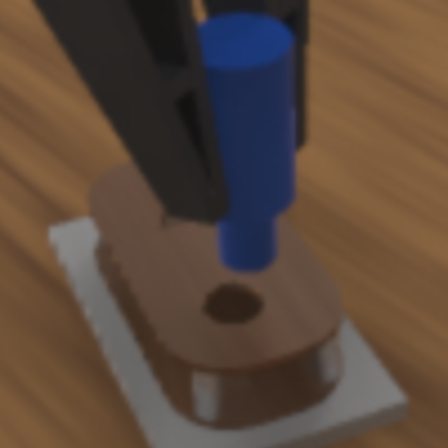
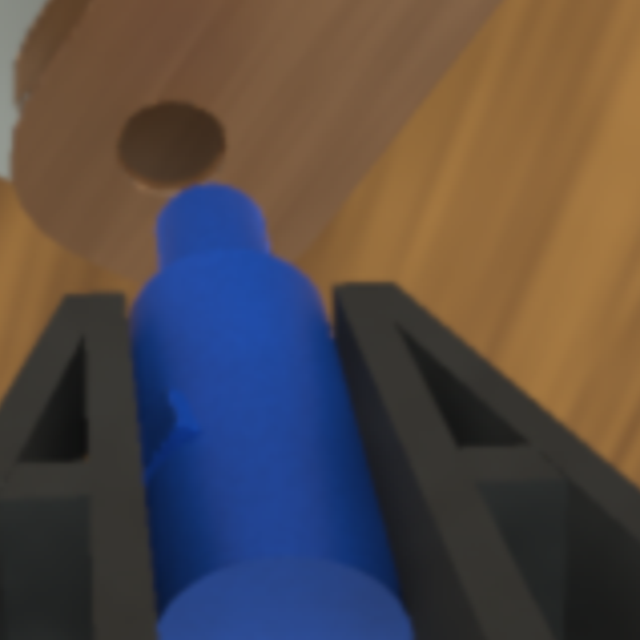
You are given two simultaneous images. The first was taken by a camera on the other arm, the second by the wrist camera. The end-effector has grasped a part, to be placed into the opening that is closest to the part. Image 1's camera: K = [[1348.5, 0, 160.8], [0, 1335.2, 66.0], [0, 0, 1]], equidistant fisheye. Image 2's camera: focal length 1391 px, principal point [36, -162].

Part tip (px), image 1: [248, 255]
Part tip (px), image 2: [209, 226]
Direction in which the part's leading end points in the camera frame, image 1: [0.07, 0.85, 0.52]
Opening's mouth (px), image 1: [233, 303]
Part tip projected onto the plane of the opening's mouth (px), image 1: [250, 298]
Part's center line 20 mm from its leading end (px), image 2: [237, 393]
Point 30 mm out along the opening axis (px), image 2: [204, 382]
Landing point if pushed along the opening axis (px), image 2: [198, 162]
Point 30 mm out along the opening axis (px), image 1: [225, 159]
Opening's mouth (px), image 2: [171, 148]

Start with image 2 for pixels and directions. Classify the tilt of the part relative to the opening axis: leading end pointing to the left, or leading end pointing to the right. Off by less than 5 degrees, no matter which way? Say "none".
none

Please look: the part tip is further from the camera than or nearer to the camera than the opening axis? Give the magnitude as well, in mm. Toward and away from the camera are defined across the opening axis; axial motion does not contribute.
2 mm further
